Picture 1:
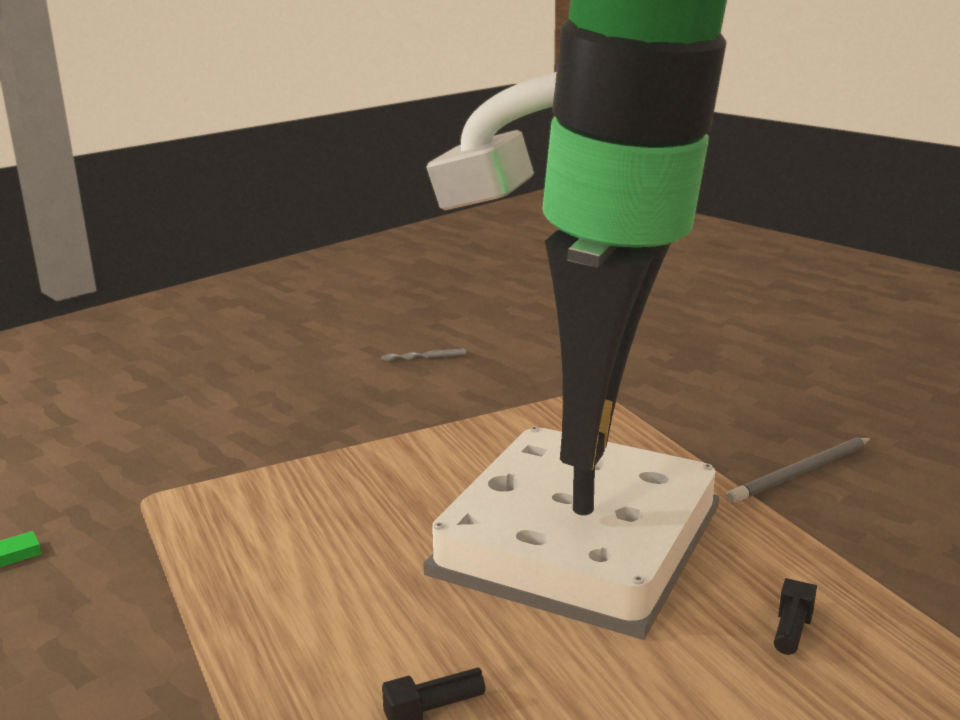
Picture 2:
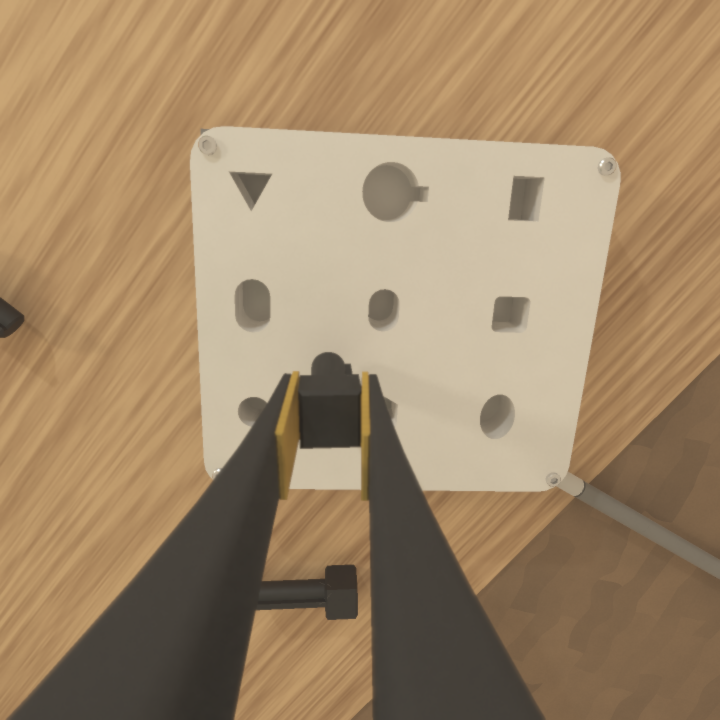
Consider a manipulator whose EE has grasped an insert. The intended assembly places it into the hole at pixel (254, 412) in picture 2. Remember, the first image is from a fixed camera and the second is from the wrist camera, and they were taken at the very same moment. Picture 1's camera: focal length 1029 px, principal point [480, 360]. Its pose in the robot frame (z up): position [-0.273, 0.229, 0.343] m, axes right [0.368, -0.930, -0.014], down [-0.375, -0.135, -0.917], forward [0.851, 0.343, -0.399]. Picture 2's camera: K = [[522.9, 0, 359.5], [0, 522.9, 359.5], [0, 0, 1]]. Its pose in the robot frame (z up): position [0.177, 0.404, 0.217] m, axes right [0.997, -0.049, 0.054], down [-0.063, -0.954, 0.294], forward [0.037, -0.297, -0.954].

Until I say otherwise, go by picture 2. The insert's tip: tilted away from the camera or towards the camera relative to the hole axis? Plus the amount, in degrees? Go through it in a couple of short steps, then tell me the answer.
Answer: If it were straight, the insert would be seen about 18° from end-on
It's seen about 17° from end-on
Its tail end leans 18 - 17 = 1° towards the camera, so its tip points away from the camera
=> away, 1 degree
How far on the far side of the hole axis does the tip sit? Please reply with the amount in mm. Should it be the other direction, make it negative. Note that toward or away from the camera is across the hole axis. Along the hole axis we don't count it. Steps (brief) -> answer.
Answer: Picture 2: tip at [328, 367], hole at [254, 412]
Picture 1: tip at [583, 510], hole at [599, 555]
Let g be the gap along the axis, d the offset away from picture 2's camera, and s the offset to the right in picture 2
s ≈ 20.9 mm
In picture 2 it looks -20.9 mm out along the axis: 0.41 g + 0.9 d - 0.13 s = -20.9
In picture 1 it looks 22.3 mm out along the axis: 0.83 g - 0.28 d + 0.48 s = 22.3
Solving: g = 6.9 mm, d = -23.3 mm
=> -23.3
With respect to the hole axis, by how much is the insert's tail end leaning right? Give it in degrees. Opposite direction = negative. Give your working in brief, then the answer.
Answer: Tip at [328, 367]
30 mm back along its center line: [329, 400]
If it were straight, that would be at [327, 402]
The difference has a component of 1.5 px right
At about 3.73 px/mm, that's 1.5 / 3.73 = 0.4 mm
Its tail end leans asin(0.4 / 30) = 1° that way, so its tip points left
=> 1
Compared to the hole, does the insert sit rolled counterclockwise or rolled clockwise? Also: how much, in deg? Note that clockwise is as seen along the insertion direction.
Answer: counterclockwise, 2 degrees
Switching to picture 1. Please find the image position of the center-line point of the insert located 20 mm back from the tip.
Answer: [584, 477]
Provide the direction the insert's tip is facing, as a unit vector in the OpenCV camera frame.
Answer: [0.02, 0.92, 0.38]
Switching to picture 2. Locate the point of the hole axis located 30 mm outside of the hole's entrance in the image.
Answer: [239, 452]
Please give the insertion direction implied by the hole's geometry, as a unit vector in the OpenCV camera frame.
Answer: [-0.05, -0.29, 0.95]
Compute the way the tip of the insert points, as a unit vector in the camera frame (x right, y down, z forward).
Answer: [-0.07, -0.28, 0.96]
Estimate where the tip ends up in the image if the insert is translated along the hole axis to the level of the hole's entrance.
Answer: [328, 361]
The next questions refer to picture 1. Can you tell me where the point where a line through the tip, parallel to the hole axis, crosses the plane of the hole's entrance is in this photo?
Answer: [582, 521]
